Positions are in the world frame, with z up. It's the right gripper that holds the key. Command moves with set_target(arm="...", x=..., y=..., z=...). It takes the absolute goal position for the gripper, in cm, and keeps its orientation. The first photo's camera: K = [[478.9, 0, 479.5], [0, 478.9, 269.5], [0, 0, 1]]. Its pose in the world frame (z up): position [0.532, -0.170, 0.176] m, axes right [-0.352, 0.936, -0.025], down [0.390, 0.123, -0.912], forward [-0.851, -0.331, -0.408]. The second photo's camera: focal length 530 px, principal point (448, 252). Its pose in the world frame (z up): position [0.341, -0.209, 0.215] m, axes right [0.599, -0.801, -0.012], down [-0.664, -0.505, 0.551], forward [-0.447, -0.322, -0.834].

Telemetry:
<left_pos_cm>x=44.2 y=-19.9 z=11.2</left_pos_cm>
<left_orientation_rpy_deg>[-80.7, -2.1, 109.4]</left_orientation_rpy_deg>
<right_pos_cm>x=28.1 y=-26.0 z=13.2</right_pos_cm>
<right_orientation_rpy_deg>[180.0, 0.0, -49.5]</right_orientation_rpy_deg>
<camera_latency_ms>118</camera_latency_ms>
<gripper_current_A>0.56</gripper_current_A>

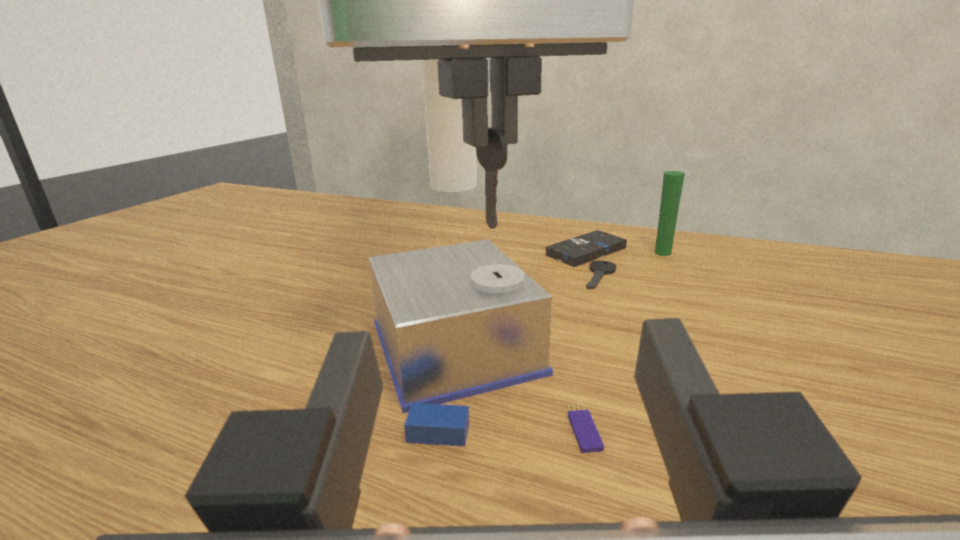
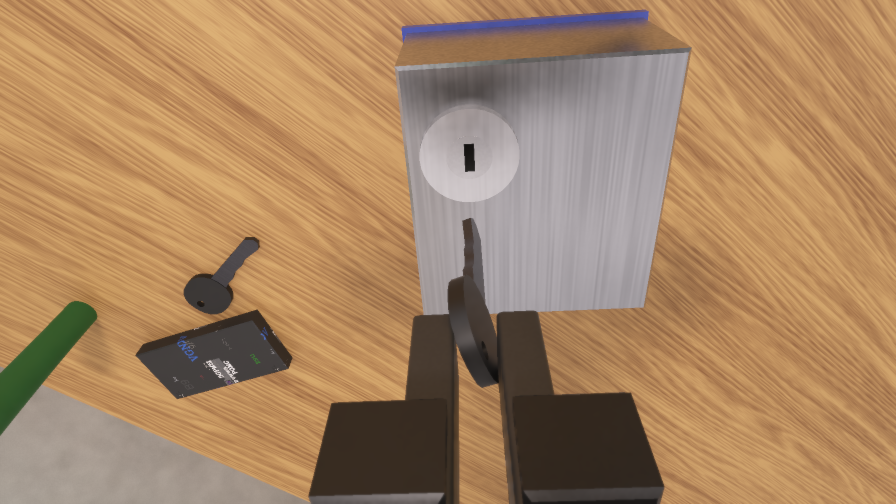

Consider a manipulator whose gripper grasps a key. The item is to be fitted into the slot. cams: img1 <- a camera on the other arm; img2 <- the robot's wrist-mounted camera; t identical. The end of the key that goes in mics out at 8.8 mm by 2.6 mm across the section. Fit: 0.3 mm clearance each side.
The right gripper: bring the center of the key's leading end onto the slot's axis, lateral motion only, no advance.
set_target(arm="right", x=28.8, y=-25.5, z=13.2)
